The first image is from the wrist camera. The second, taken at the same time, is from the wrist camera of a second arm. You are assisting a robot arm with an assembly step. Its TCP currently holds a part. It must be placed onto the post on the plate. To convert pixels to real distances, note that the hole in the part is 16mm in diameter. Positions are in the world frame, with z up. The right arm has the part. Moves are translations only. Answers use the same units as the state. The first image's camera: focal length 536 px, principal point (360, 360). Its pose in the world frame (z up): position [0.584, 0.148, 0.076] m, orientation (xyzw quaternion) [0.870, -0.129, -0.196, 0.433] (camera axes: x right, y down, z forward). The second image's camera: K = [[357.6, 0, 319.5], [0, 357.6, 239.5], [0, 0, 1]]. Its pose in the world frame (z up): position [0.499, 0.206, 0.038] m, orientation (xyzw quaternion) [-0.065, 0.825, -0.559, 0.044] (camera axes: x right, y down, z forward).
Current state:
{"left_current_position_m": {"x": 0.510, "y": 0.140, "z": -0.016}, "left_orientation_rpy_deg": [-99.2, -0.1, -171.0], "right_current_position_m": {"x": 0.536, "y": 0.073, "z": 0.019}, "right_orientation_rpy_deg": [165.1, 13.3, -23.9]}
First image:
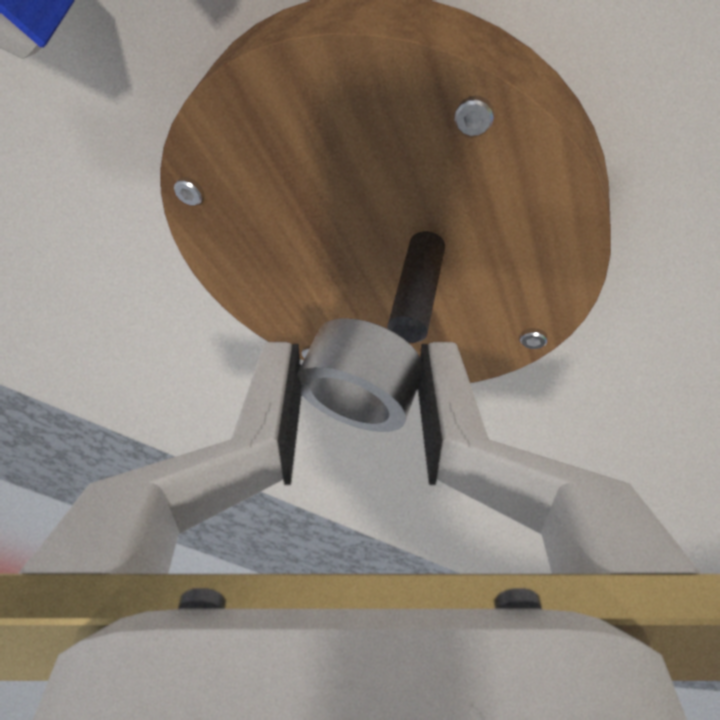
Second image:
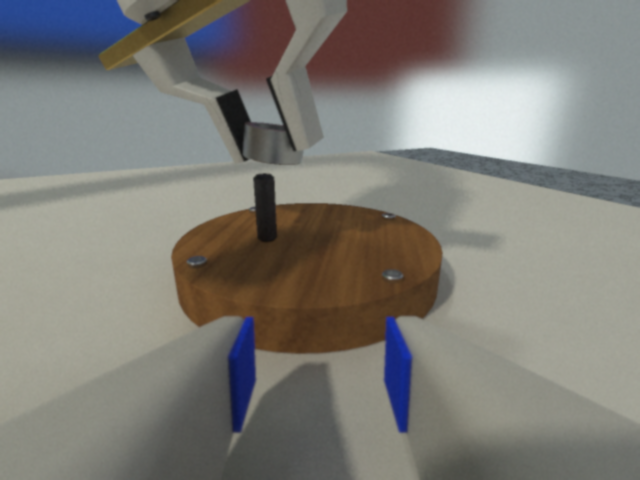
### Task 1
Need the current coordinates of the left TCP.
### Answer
{"x": 0.510, "y": 0.140, "z": -0.016}
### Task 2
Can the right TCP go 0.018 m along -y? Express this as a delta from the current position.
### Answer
{"x": 0.000, "y": -0.018, "z": 0.000}
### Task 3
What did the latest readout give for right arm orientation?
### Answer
[165.1, 13.3, -23.9]
